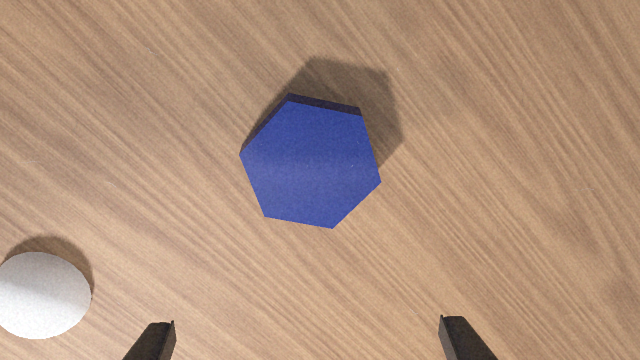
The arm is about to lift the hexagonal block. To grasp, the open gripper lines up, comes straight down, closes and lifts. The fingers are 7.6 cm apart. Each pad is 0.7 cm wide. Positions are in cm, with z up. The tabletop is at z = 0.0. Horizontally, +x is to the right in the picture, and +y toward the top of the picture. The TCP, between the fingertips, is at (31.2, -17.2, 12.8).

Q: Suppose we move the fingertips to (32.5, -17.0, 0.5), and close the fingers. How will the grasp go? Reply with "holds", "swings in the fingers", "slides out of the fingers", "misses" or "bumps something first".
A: bumps something first

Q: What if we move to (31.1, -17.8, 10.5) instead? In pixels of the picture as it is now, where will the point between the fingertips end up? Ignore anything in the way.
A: (304, 295)

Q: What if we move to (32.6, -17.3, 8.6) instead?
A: (344, 250)

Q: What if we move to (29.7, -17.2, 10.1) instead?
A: (261, 273)

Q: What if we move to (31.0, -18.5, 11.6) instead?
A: (302, 335)

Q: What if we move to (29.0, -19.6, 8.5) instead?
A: (250, 302)

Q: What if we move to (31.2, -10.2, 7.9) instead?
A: (304, 52)
